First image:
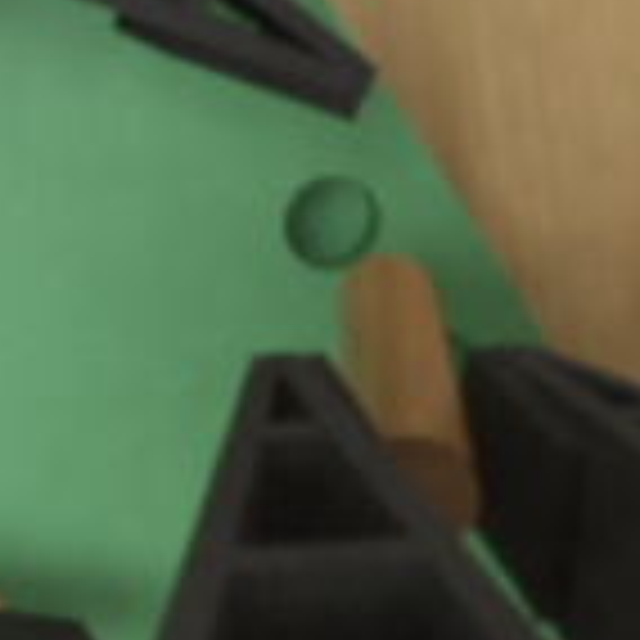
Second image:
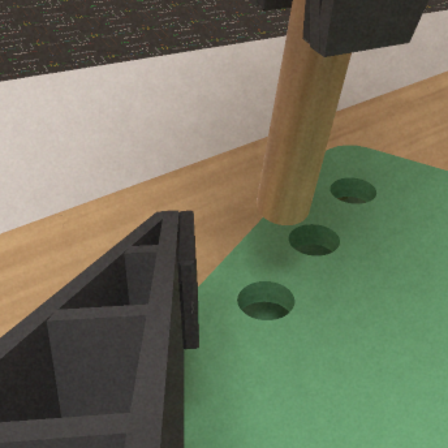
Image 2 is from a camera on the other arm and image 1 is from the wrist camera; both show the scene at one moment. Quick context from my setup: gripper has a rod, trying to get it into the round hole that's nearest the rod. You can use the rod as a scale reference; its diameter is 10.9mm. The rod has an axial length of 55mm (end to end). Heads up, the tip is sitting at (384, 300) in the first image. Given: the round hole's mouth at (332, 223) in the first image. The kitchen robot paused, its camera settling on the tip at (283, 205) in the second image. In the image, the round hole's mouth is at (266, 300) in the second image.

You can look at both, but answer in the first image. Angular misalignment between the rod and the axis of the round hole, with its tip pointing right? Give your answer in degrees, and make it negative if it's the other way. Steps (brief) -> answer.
Tip at (384, 300)
50 mm back along its center line: (407, 473)
If it were straight, that would be at (532, 467)
The difference has a component of 120.7 px left
At about 11.49 px/mm, that's 120.7 / 11.49 = 10.5 mm
Its tail end leans asin(10.5 / 50) = 12° that way, so its tip points right
Final answer: 12

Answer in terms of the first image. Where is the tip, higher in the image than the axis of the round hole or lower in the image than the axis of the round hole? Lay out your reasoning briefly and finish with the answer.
Tip at (384, 300), round hole at (332, 223)
Gap along the axis ≈ 24.0 mm
Pushed straight in, it lands at (338, 248)
Its miss has a component of 25.2 px down in the image
Scale that way ≈ 7.59 px/mm
Offset = 25.2 / 7.59 = 3.3 mm
Final answer: lower

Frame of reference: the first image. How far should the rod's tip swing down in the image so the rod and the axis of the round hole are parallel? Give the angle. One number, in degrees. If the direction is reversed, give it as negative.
1
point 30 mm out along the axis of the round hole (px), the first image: (391, 286)
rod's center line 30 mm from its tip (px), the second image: (310, 82)
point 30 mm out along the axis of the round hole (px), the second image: (271, 186)
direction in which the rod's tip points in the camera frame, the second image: [-0.15, 0.64, 0.75]
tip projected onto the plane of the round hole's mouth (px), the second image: (277, 293)

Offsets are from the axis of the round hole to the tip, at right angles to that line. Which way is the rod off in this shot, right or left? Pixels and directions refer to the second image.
It's off to the right.

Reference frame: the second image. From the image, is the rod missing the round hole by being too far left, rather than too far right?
No

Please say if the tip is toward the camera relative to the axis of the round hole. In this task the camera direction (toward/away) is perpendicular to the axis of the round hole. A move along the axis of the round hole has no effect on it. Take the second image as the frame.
no

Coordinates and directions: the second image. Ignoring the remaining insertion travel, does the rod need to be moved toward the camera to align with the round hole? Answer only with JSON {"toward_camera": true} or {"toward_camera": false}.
{"toward_camera": true}
